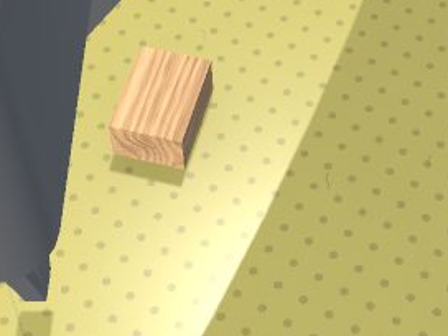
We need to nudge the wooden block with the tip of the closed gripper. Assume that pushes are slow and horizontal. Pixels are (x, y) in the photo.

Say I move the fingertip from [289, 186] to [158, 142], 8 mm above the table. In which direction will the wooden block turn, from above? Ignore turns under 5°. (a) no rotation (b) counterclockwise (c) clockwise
c
